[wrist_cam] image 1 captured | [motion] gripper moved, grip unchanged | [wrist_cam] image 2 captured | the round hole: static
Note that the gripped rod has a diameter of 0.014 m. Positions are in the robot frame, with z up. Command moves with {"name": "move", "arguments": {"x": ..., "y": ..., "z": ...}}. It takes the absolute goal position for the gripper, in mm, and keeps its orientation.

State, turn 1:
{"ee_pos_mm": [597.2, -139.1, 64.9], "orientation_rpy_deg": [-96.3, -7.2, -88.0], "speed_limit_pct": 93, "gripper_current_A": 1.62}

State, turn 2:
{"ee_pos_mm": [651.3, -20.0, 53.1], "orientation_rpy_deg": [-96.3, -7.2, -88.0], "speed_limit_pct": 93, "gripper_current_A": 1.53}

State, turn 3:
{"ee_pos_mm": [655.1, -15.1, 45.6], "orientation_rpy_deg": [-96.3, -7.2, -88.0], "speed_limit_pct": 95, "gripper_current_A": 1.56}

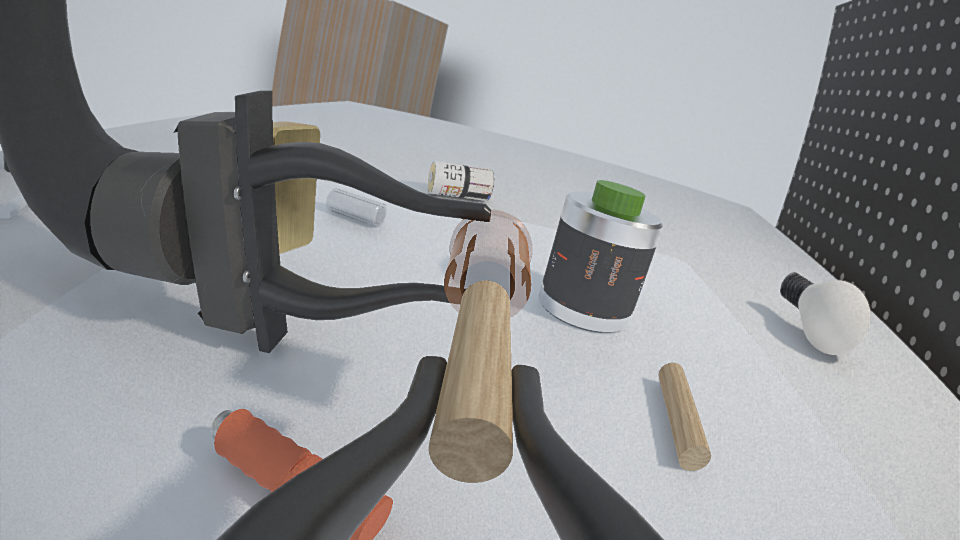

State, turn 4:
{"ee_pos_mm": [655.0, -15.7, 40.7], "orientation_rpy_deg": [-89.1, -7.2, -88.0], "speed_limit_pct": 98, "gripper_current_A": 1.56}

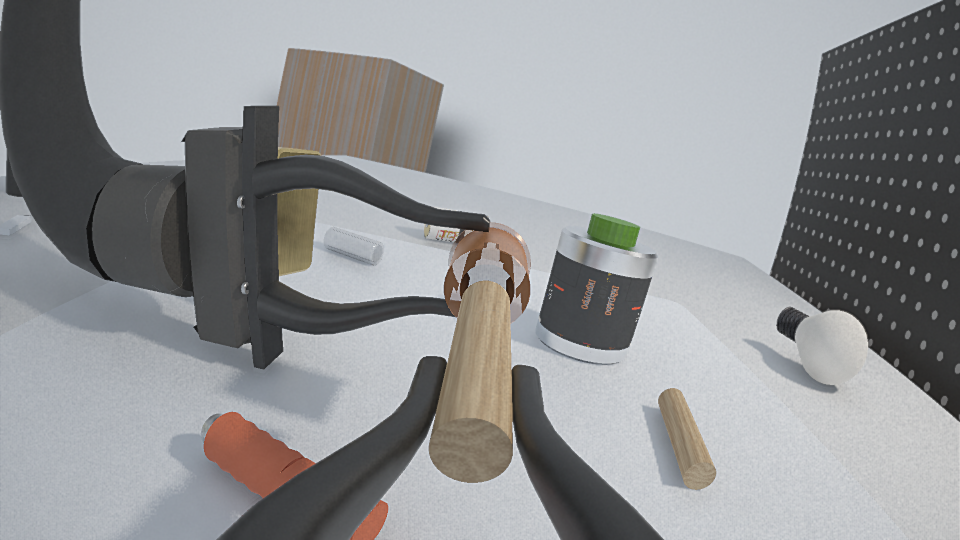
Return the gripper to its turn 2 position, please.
{"name": "move", "arguments": {"x": 651.3, "y": -20.0, "z": 53.1}}
